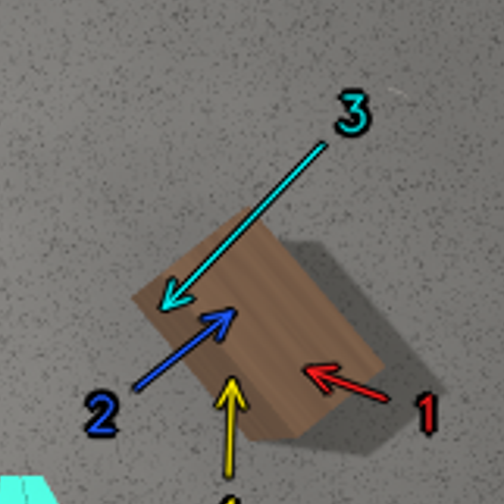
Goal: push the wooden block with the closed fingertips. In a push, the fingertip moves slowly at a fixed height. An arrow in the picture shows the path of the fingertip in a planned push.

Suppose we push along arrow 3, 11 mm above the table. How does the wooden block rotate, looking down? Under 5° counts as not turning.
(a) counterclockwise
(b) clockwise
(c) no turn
a
